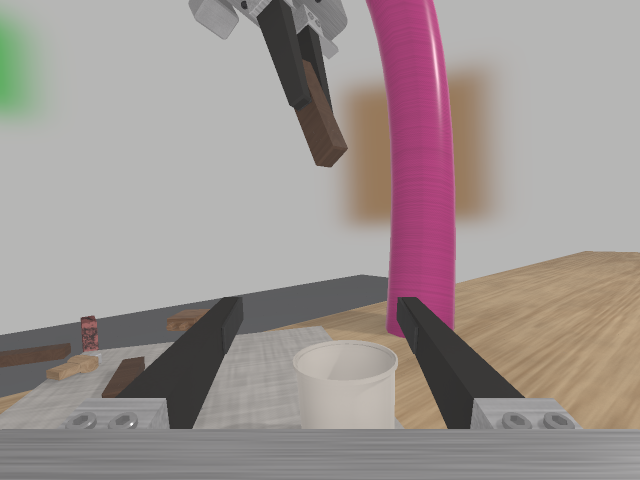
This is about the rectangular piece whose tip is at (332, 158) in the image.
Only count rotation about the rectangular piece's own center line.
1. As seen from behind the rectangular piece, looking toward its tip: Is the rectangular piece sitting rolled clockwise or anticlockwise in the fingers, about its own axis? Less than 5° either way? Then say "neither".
Clockwise

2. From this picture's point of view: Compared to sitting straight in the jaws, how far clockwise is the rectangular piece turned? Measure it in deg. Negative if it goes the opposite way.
-16

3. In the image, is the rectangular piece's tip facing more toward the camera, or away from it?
Toward
